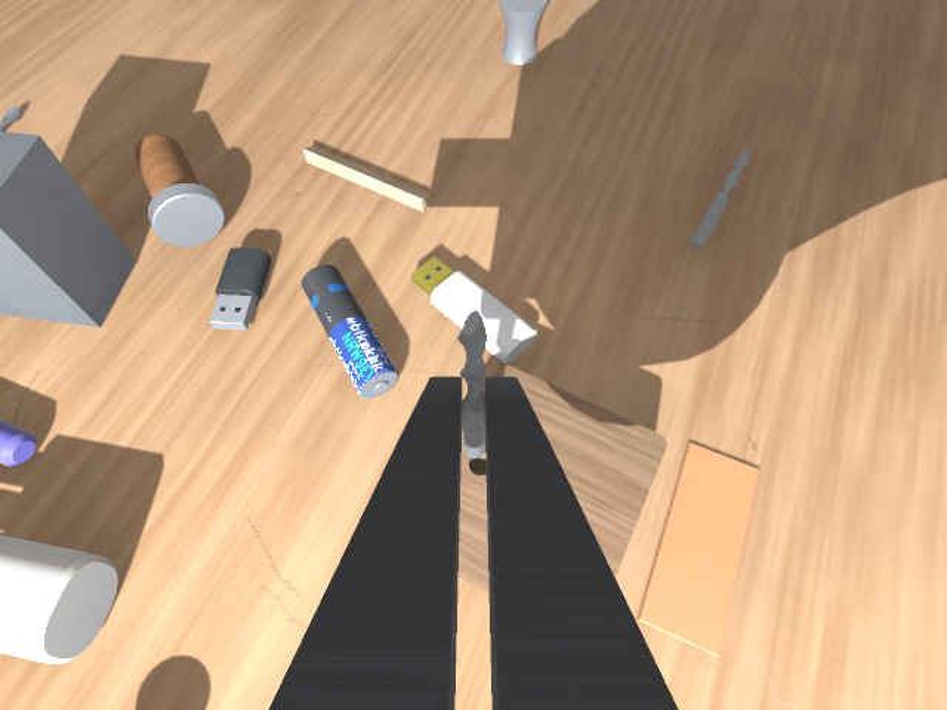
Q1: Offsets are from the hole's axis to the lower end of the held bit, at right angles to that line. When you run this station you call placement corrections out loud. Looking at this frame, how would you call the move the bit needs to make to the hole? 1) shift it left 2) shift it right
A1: 2

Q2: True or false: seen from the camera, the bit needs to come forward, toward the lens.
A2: False

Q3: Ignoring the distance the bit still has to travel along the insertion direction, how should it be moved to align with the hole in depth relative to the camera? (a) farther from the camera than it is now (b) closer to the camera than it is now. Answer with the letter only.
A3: a

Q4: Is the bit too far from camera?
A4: No
